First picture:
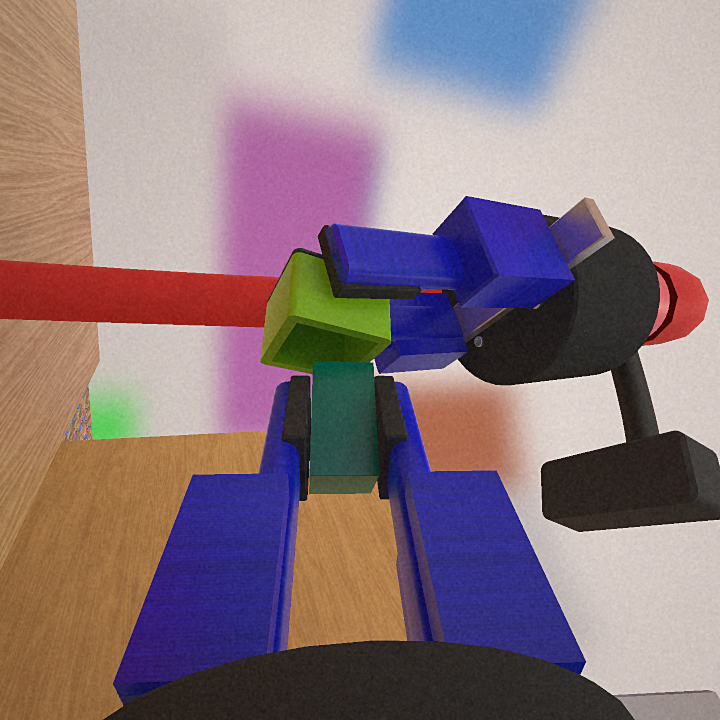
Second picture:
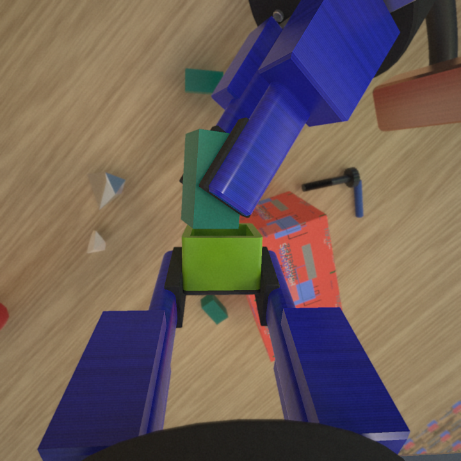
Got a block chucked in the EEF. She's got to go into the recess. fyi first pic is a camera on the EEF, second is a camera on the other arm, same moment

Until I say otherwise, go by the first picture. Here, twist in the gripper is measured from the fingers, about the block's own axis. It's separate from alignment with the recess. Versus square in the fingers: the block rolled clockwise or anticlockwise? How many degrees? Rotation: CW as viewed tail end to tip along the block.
2° clockwise
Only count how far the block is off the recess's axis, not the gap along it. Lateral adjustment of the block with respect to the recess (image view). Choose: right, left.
Left
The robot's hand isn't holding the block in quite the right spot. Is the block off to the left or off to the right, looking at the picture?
It's off to the right.
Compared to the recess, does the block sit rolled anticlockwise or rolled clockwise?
Anticlockwise
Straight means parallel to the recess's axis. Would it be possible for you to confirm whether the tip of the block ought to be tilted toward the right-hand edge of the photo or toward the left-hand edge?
It ought to be tilted toward the right-hand edge.
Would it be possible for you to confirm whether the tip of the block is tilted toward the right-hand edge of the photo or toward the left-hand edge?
It is tilted toward the left-hand edge.
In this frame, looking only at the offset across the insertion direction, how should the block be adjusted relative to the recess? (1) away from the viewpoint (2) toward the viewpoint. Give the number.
2
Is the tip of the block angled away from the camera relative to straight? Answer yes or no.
yes
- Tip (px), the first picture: (341, 376)
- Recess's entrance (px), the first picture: (323, 352)
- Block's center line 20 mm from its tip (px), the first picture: (341, 433)
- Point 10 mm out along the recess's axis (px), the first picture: (321, 381)
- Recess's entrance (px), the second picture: (221, 229)
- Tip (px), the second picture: (208, 224)
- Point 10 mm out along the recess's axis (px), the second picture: (221, 207)
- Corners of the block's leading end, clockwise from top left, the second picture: (180, 219), (221, 220), (238, 228), (192, 228)
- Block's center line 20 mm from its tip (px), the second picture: (212, 175)
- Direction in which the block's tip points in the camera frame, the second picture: [-0.09, 0.98, 0.20]
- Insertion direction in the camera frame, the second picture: [-0.02, 0.98, 0.20]
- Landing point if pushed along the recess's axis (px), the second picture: (208, 233)
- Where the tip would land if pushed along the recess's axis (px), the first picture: (341, 365)
